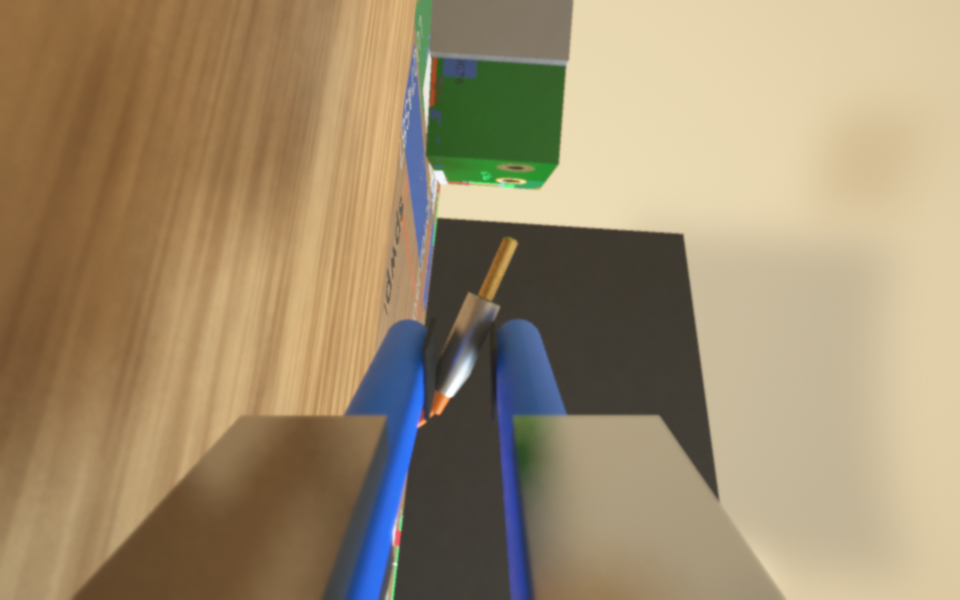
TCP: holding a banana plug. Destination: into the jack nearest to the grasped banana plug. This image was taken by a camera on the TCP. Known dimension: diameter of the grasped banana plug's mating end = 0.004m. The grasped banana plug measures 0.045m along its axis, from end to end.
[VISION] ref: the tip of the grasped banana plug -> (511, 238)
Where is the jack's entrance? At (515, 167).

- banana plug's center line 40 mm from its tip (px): (451, 373)
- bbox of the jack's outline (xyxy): [507, 166, 524, 169]
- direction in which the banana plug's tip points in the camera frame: [0.41, -0.91, -0.05]
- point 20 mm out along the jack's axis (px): (510, 242)

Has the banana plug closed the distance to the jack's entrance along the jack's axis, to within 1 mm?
no
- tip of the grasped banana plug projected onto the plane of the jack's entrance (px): (516, 167)
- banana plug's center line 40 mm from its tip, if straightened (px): (501, 385)

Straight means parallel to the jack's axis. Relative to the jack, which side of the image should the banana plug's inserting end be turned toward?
Left

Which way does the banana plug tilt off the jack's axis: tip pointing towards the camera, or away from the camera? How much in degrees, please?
away, 2°
